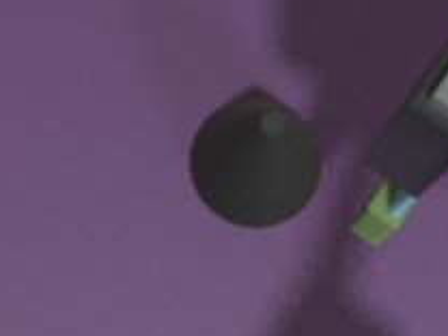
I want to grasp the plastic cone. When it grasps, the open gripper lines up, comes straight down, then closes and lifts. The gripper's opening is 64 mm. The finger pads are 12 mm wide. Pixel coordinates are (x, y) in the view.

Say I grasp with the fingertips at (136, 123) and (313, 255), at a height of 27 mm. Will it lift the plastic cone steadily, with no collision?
No.
